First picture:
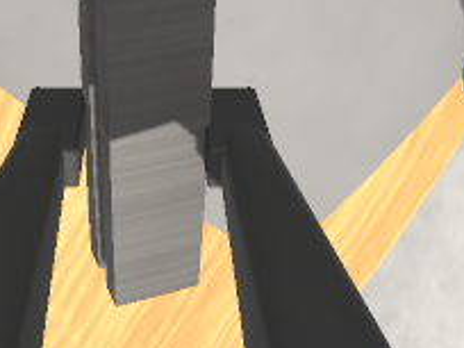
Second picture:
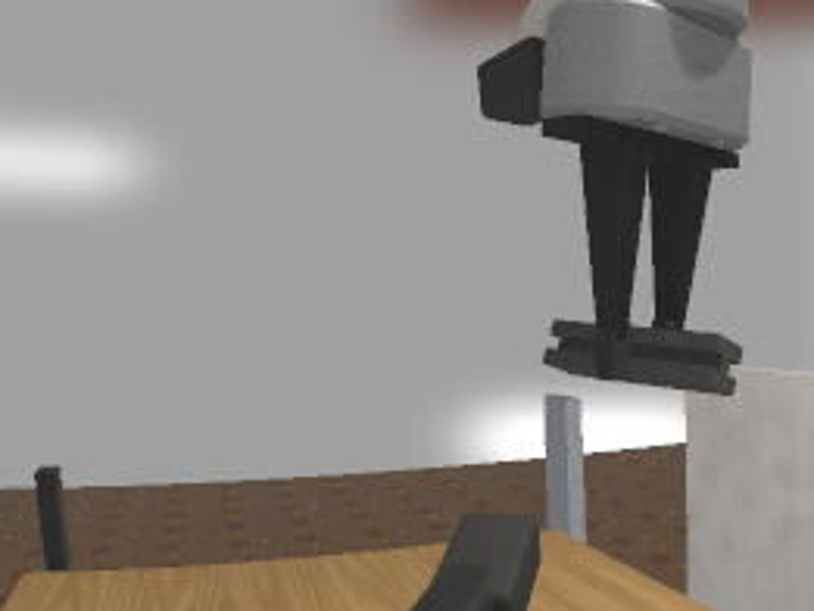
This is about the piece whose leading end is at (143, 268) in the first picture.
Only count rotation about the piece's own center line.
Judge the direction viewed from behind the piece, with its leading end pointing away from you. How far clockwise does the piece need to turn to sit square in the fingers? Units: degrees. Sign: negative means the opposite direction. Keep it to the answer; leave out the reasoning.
20
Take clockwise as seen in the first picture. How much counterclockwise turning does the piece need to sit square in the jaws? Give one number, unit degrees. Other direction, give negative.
-20
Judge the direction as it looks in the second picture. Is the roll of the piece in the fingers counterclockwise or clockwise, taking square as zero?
Clockwise
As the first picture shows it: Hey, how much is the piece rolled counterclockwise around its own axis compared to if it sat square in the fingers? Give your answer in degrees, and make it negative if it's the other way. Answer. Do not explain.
20
